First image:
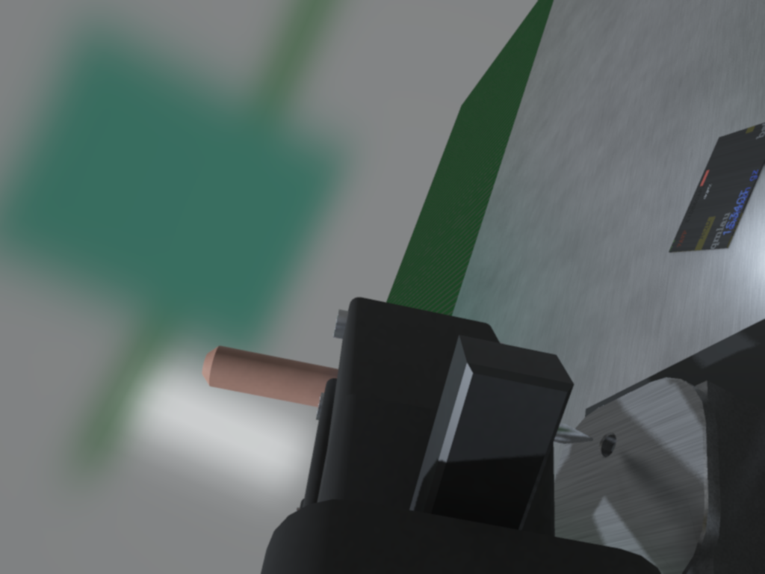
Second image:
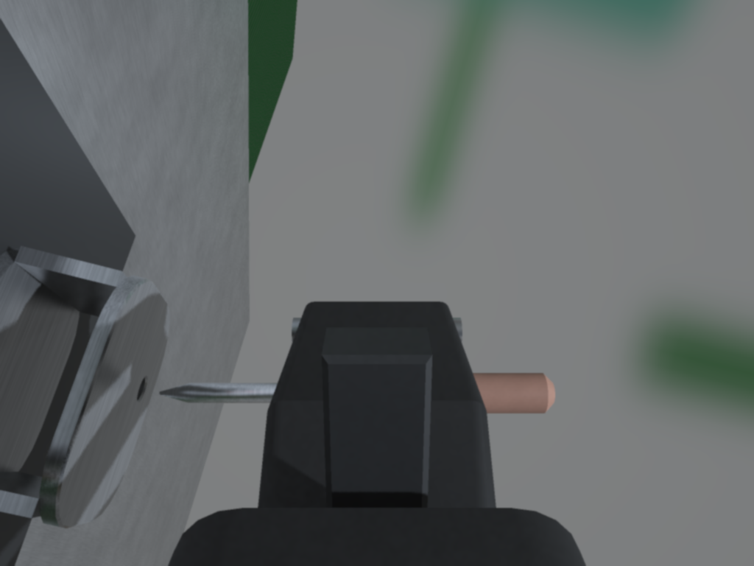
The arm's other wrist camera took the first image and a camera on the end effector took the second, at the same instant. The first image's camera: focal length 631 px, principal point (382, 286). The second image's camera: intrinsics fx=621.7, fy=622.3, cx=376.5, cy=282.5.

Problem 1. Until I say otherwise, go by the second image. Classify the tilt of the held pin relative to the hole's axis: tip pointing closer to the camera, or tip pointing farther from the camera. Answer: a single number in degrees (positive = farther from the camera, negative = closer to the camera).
8
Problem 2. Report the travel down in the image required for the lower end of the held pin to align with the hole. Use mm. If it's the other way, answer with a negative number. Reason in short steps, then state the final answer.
Tip at (159, 393), hole at (142, 389)
Gap along the axis ≈ 3.8 mm
Pushed straight in, it lands at (142, 388)
Its miss has a component of 0.2 px up in the image
Scale that way ≈ 4.8 px/mm
Offset = 0.2 / 4.8 = 0.0 mm
Answer: 0.0
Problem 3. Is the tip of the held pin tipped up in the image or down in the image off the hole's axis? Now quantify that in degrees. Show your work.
Tip at (159, 393)
50 mm back along its center line: (391, 393)
If it were straight, that would be at (383, 445)
The difference has a component of 51.7 px up in the image
At about 4.66 px/mm, that's 51.7 / 4.66 = 11.1 mm
Its back end leans asin(11.1 / 50) = 13° that way, so its tip points down in the image
Answer: 13° down
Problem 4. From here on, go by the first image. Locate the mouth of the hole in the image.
(607, 445)
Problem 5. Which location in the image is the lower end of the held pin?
(592, 439)
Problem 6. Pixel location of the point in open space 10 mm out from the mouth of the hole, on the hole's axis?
(568, 426)
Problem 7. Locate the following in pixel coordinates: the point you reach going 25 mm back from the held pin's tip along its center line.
(481, 418)
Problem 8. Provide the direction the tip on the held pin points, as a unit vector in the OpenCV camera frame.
[0.98, 0.20, 0.07]
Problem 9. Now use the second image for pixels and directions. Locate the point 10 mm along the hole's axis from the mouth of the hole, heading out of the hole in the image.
(188, 399)
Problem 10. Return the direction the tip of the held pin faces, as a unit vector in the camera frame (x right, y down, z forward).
[-1.00, 0.00, 0.00]
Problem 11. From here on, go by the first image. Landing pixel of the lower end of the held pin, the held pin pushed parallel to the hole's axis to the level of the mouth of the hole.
(607, 446)
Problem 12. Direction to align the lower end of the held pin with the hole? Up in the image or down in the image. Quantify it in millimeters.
0.3 mm up
